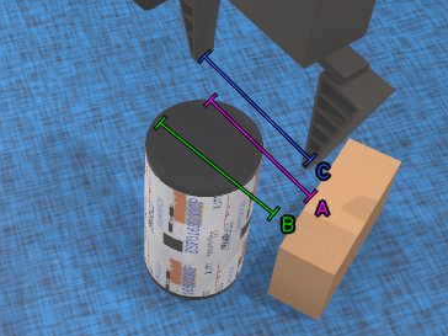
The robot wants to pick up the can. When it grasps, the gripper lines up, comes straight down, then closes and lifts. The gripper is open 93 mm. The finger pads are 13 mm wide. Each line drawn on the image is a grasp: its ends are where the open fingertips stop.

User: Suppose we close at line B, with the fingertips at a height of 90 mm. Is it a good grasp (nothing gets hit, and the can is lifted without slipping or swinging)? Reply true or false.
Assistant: true
